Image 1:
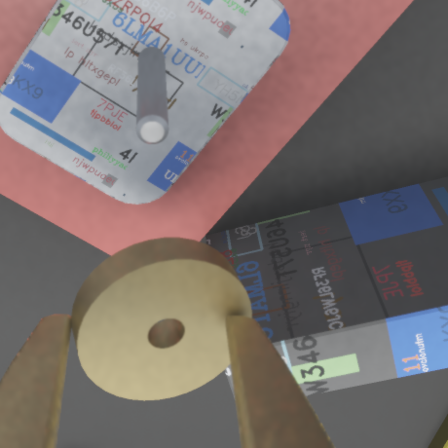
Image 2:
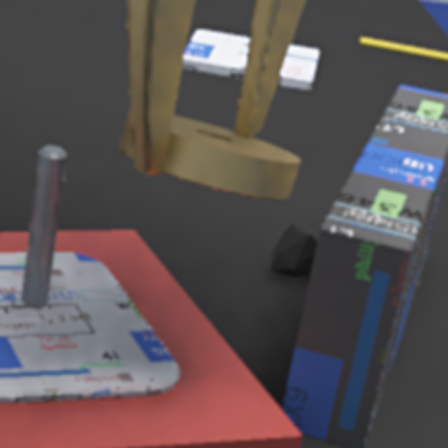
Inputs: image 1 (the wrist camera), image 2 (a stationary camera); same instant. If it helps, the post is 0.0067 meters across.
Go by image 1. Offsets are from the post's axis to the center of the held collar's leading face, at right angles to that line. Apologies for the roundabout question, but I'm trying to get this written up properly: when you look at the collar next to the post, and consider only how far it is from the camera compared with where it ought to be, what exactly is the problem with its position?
It's too far from the camera
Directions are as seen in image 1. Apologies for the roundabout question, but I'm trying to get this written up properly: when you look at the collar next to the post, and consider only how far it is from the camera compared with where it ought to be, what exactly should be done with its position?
Move it closer to the camera
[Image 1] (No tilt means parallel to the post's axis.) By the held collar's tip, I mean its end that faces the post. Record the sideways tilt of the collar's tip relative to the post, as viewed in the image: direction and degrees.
Left, 14.3°
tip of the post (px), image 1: (152, 132)
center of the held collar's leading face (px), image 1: (156, 308)
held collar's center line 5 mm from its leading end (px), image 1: (162, 323)
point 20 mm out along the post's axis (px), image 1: (152, 182)
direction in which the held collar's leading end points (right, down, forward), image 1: [-0.21, -0.47, 0.86]
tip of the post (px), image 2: (53, 149)
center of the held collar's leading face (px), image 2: (203, 171)
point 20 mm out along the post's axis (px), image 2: (63, 67)
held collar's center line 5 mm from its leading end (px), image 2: (210, 149)
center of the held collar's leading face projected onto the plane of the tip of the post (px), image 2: (197, 203)
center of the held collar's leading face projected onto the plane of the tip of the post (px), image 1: (156, 286)
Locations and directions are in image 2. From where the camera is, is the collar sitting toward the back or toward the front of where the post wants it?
front
